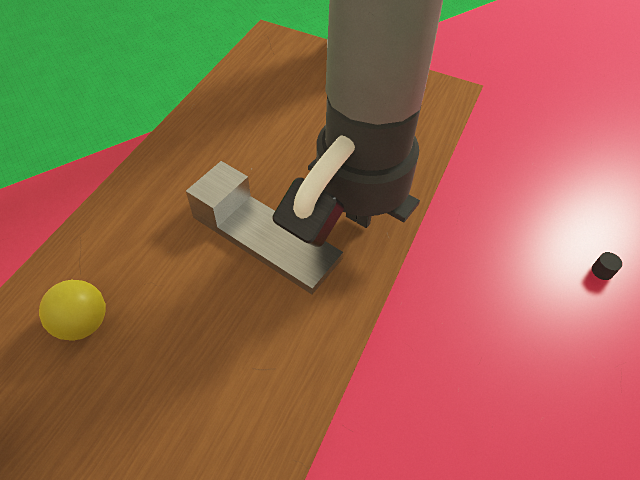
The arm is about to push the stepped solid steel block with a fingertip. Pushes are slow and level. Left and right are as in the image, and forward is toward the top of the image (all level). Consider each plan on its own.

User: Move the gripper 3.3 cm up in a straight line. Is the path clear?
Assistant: Yes.

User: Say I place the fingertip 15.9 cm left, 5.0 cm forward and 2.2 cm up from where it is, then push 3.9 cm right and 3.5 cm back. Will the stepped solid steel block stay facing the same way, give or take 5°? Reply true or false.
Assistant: true

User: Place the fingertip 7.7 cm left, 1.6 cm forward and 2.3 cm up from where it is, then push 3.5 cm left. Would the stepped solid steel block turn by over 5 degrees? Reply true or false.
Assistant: true

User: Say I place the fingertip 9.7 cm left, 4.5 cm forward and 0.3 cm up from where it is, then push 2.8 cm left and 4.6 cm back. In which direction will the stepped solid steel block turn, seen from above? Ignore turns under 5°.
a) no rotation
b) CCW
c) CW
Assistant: b

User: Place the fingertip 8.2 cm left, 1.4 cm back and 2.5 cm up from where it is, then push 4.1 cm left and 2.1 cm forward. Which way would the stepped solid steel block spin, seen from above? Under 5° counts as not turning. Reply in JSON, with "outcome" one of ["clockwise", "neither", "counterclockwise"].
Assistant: {"outcome": "neither"}

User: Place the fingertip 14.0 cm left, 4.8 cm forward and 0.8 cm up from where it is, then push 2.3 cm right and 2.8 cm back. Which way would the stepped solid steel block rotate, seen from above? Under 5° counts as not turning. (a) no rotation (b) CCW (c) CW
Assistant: a

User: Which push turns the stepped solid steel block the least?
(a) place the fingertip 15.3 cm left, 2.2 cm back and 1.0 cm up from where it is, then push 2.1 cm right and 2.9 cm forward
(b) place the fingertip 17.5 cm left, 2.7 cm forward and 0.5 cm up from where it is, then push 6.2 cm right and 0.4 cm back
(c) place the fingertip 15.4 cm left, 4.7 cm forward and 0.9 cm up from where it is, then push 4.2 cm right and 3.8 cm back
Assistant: (c)

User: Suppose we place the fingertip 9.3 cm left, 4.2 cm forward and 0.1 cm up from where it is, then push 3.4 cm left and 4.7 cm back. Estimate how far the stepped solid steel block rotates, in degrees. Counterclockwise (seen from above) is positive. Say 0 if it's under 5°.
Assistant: 30
